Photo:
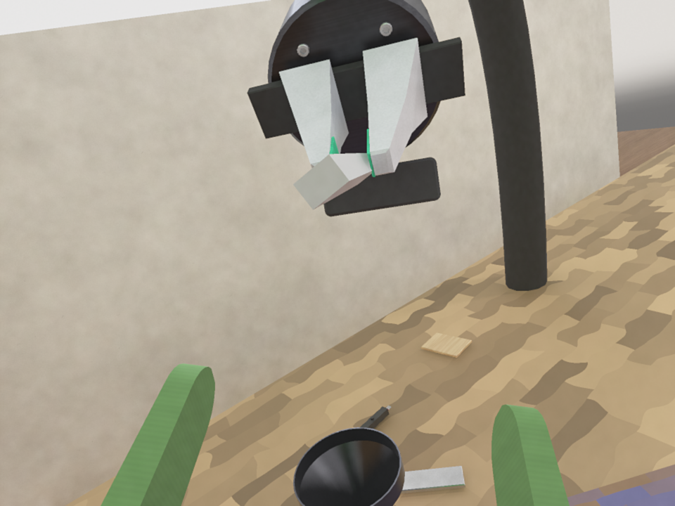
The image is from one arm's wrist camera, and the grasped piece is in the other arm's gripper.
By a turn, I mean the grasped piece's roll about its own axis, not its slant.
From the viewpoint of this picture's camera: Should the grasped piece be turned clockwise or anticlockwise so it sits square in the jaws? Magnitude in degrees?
28° clockwise

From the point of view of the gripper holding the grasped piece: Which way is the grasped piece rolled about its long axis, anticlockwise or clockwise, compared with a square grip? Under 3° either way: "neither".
clockwise
